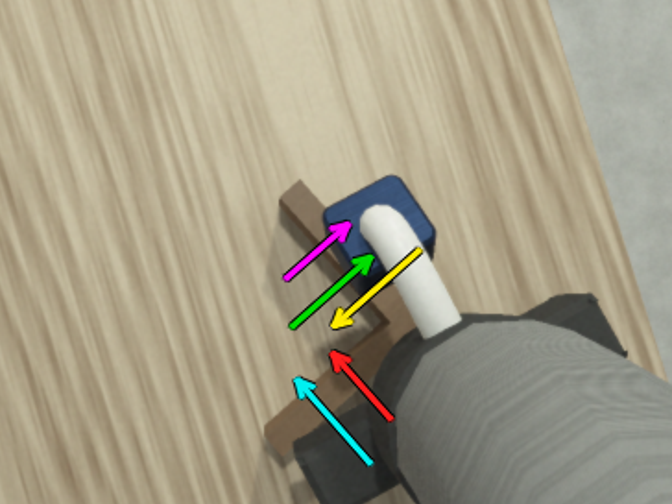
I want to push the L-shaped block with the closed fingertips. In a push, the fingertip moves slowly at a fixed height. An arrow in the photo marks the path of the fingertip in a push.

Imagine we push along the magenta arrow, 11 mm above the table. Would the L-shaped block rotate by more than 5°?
Yes
